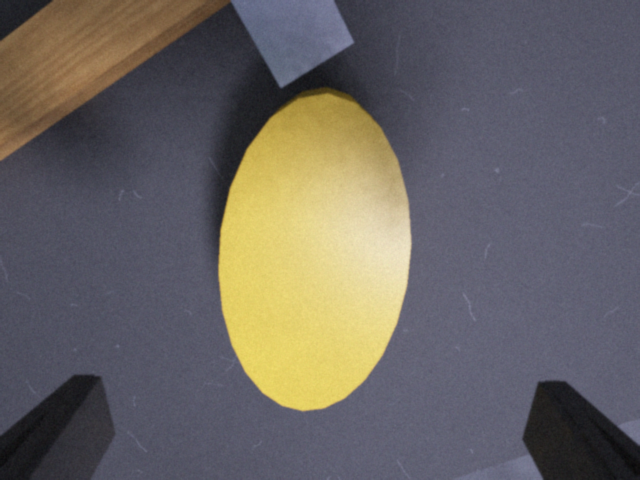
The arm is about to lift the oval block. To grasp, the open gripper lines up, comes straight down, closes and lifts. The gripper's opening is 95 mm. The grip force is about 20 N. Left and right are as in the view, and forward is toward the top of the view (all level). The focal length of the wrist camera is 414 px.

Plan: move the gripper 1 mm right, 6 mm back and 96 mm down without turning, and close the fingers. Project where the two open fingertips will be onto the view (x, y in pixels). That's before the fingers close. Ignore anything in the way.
(215, 250) and (428, 253)

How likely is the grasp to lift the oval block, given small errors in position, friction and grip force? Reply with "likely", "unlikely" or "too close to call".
likely
